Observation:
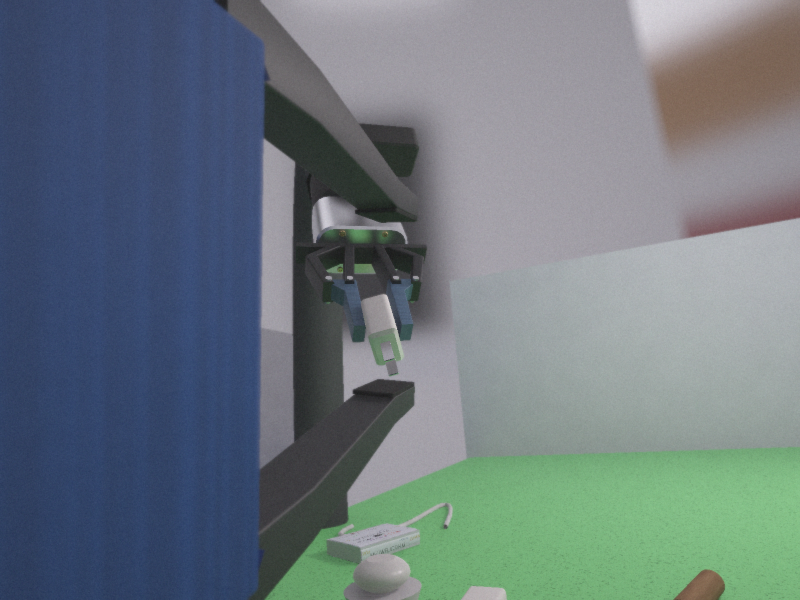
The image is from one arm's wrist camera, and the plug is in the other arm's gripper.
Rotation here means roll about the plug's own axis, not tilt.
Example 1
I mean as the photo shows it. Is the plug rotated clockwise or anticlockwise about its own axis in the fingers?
Anticlockwise
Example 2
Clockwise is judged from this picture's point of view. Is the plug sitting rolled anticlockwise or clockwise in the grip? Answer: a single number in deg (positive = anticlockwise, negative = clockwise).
18
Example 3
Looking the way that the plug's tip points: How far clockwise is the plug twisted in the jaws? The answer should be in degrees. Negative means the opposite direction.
18
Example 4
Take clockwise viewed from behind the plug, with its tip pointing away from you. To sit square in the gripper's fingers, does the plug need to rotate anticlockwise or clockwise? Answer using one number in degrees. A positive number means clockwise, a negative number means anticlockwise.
-18
